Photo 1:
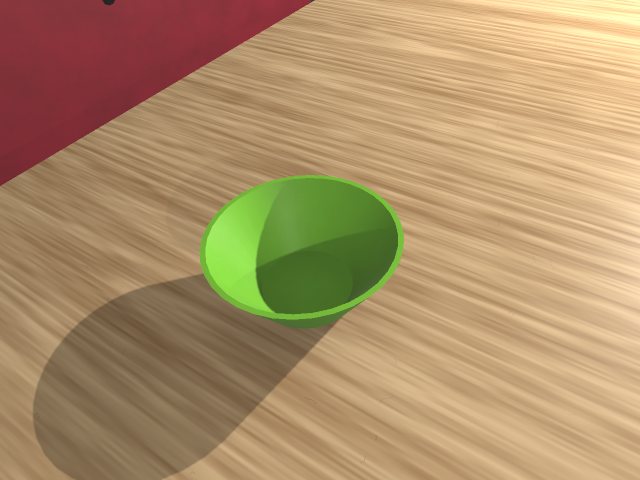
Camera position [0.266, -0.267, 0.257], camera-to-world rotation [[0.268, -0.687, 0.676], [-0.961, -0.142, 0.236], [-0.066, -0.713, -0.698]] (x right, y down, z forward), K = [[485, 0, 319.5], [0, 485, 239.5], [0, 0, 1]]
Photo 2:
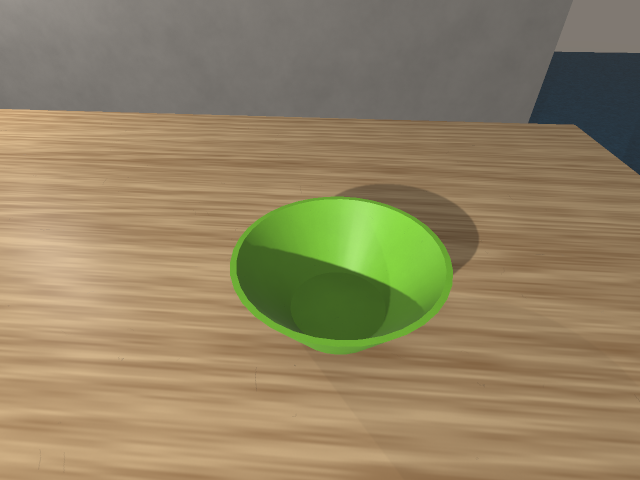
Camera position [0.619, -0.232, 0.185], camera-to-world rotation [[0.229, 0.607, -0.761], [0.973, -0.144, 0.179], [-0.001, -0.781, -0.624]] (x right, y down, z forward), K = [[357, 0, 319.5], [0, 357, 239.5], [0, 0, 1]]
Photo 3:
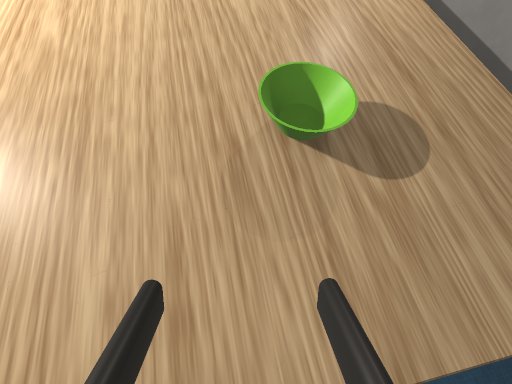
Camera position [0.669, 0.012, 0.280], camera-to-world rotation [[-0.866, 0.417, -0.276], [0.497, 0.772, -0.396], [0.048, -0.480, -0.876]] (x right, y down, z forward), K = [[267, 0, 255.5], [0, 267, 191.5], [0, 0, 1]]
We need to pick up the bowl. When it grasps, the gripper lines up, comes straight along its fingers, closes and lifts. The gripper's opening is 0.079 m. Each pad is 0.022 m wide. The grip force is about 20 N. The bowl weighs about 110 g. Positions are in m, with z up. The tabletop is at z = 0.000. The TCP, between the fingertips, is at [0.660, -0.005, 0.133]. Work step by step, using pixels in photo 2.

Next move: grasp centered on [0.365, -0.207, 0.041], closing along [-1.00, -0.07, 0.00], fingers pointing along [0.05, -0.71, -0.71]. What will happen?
Open fingertips: [268, 161] and [289, 208]
Their height above the table: 0.041 m
Way in: a finger hits the bowl at [321, 198].
Answer: A finger hits the bowl on the way in.
